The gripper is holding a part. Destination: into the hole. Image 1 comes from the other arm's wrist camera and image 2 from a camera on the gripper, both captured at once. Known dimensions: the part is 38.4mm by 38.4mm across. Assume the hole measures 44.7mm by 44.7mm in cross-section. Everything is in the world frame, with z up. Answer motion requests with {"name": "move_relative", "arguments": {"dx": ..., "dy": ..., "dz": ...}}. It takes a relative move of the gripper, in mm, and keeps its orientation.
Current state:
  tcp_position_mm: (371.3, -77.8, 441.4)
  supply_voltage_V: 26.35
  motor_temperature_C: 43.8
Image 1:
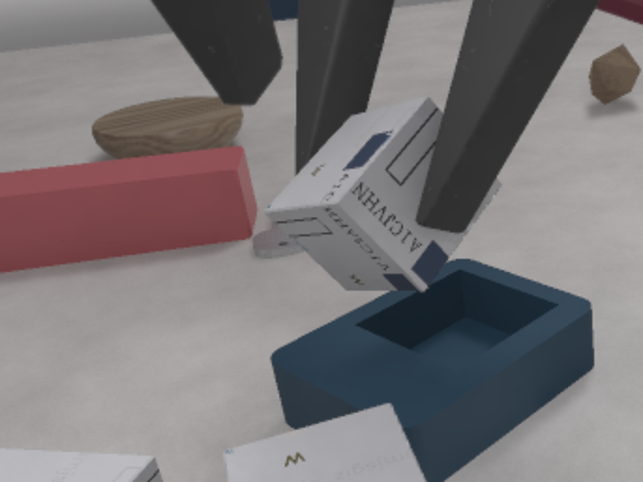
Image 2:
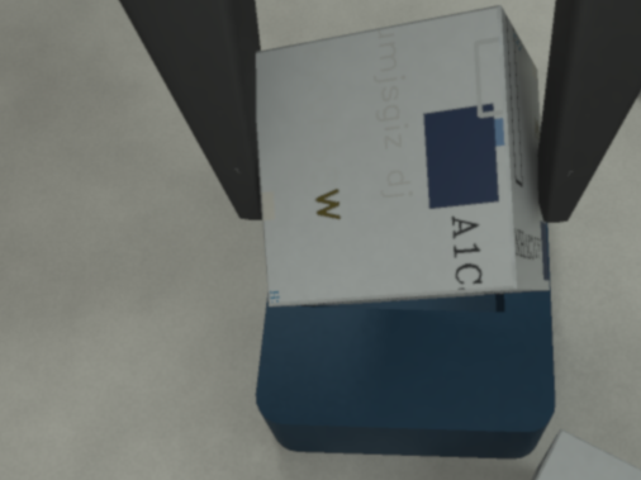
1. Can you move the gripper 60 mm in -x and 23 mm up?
{"name": "move_relative", "arguments": {"dx": -60.0, "dy": 0.0, "dz": 23.0}}
